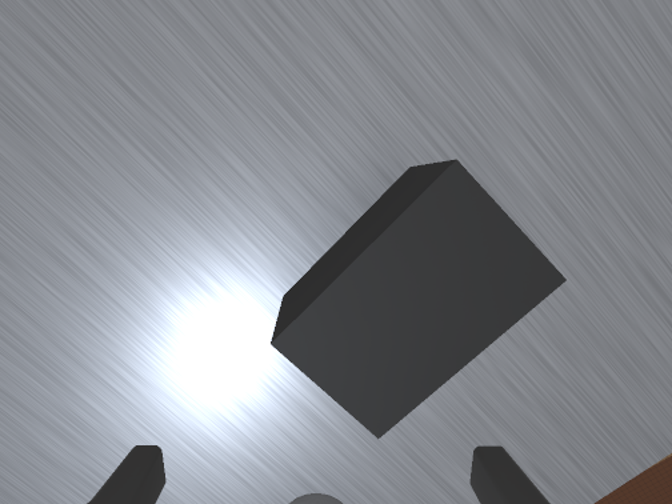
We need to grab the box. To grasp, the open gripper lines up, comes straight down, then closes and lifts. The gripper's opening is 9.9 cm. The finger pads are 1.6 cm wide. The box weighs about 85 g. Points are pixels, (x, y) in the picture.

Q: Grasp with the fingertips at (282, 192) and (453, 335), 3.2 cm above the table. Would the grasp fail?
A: No
